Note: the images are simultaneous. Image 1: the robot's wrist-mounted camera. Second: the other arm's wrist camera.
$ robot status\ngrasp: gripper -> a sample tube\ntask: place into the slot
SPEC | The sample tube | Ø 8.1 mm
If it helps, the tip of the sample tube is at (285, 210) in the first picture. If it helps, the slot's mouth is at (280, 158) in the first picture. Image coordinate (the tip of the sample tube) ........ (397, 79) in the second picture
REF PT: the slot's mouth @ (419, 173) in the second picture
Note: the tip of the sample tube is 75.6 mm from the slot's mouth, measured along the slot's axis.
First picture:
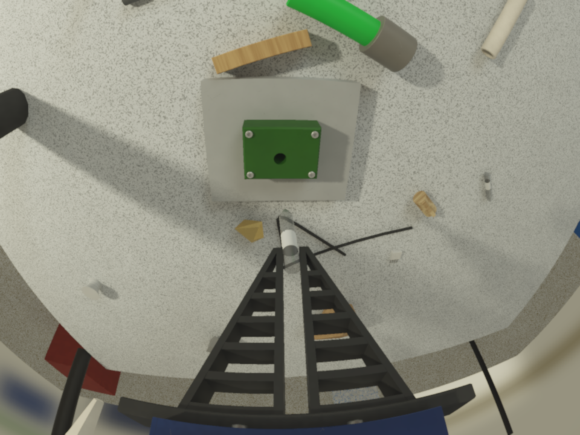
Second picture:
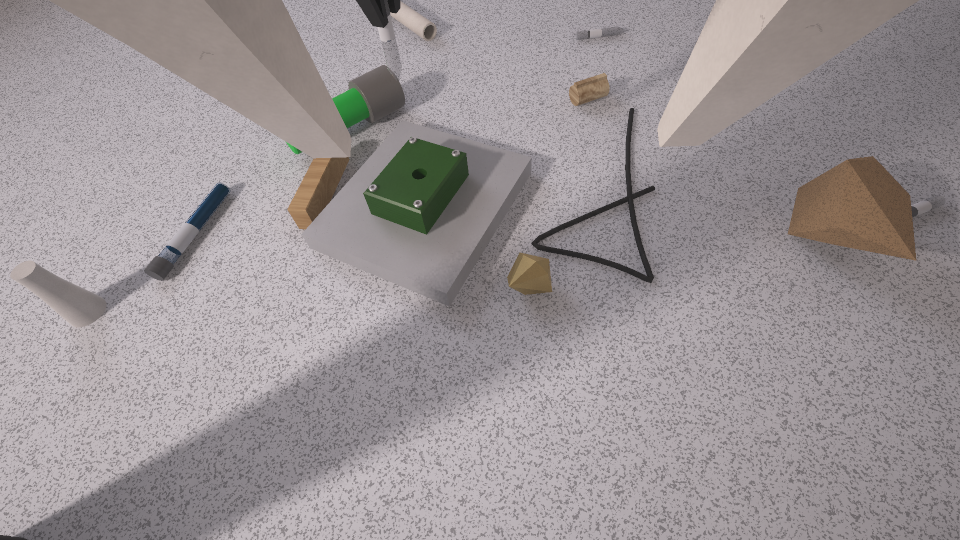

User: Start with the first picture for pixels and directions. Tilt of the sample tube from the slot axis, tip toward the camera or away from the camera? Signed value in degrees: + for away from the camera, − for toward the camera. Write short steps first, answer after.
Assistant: Tip at (285, 210)
30 mm back along its center line: (289, 241)
If it were straight, that would be at (288, 241)
The difference has a component of 0.1 px away from the camera
At about 1.41 px/mm, that's 0.1 / 1.41 = 0.1 mm
Its tail end leans asin(0.1 / 30) = 0° that way
So: 0
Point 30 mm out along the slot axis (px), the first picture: (282, 174)
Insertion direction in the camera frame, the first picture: [-0.07, -0.58, 0.81]
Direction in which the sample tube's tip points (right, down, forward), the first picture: [-0.08, -0.58, 0.81]
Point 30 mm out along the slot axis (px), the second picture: (411, 140)
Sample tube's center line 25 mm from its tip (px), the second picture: (387, 37)
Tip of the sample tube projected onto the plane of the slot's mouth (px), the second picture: (420, 174)
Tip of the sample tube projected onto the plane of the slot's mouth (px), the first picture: (279, 160)
